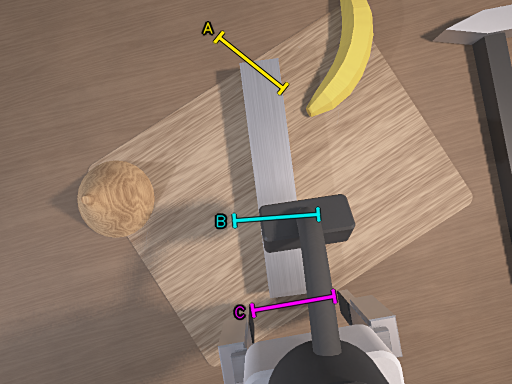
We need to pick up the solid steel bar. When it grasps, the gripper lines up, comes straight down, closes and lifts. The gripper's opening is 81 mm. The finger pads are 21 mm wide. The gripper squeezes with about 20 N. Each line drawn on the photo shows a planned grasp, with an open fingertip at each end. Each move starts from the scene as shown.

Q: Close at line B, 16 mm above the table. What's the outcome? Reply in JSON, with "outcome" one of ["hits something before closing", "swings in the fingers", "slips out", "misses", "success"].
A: {"outcome": "swings in the fingers"}

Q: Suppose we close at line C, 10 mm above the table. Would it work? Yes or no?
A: No

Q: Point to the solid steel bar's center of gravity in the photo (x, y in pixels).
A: (273, 178)
